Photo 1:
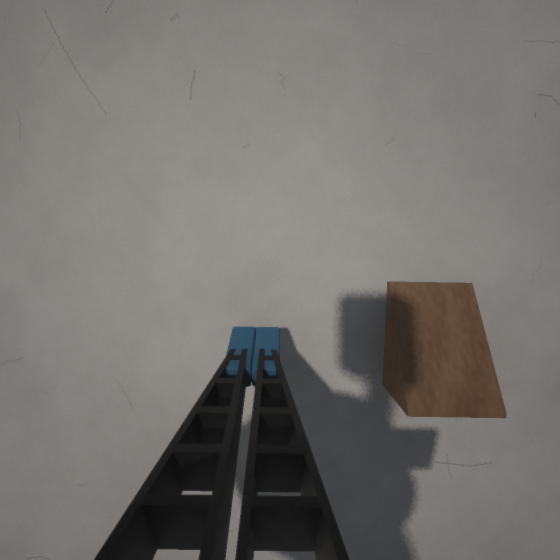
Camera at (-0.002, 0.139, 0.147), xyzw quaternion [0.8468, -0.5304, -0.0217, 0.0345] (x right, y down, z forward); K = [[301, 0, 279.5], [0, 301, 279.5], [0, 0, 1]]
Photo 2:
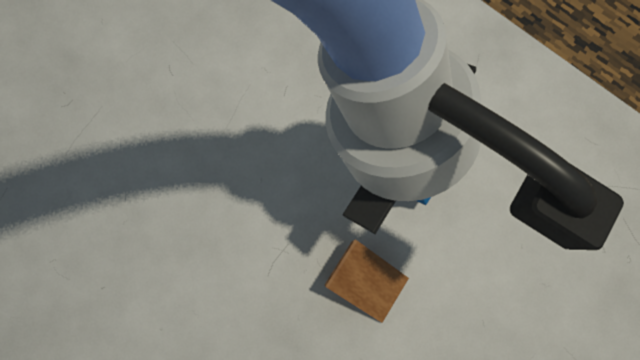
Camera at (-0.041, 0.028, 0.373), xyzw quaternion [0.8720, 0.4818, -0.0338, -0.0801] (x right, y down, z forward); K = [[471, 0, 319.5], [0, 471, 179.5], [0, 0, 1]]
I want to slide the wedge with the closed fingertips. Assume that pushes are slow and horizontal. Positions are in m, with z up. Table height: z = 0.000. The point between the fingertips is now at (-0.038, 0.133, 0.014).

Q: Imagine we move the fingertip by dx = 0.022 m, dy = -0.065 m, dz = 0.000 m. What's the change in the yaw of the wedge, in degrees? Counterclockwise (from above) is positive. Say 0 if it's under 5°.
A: 0

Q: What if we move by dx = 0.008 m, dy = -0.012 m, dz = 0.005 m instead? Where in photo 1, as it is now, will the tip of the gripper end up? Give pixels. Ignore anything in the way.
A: (289, 334)
